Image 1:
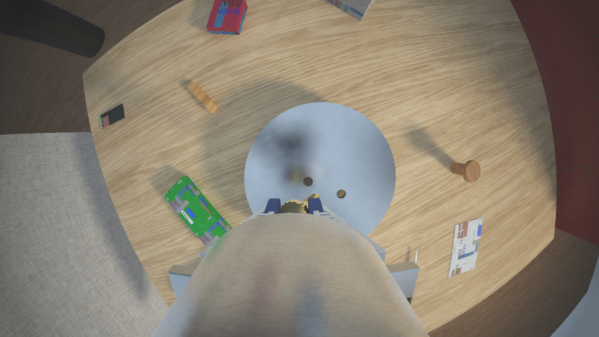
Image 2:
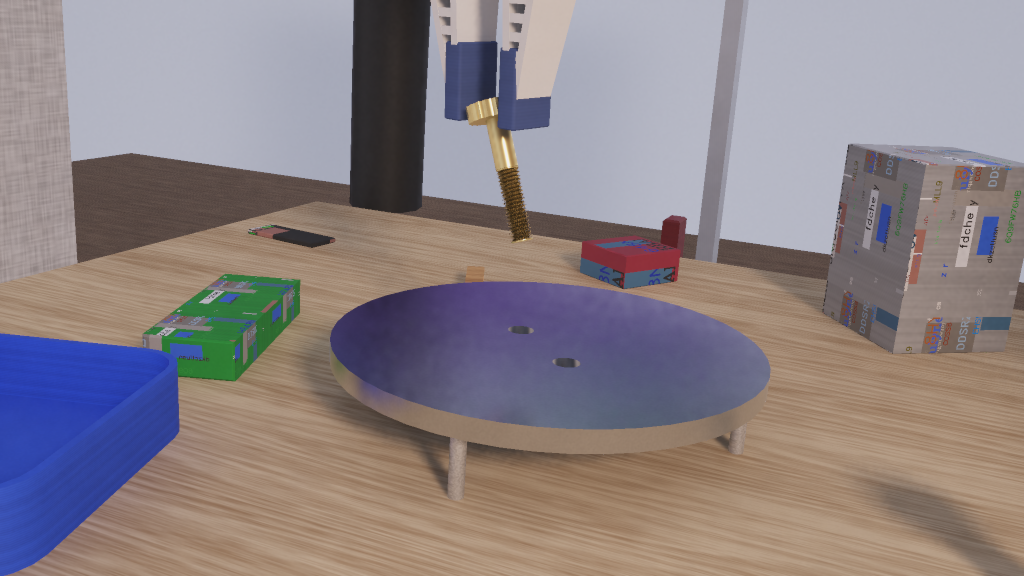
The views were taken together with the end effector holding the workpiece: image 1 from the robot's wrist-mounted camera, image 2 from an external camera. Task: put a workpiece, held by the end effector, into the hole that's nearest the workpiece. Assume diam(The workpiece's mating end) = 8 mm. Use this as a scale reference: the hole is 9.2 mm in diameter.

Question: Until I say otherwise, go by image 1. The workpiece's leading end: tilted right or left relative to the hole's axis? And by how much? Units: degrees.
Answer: right, 21°
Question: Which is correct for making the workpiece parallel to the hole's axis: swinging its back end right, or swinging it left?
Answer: right
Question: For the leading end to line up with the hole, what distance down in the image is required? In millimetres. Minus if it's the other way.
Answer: -7
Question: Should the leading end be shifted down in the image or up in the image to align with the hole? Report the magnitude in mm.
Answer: up, 7 mm
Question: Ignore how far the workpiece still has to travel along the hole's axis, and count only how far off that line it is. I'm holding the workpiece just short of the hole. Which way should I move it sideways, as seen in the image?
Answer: Left.
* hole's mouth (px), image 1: (308, 181)
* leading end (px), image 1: (315, 197)
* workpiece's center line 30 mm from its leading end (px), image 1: (302, 208)
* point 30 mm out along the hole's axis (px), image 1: (309, 188)
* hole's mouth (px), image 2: (521, 329)
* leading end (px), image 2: (522, 241)
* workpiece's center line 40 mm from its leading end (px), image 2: (498, 125)
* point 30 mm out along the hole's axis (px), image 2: (526, 248)
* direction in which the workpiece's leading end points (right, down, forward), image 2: [0.20, 0.98, 0.02]
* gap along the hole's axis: 34 mm
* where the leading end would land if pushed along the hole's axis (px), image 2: (515, 337)
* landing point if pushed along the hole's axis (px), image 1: (312, 189)
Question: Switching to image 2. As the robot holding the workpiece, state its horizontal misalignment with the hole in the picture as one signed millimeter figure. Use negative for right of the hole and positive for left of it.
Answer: +2 mm
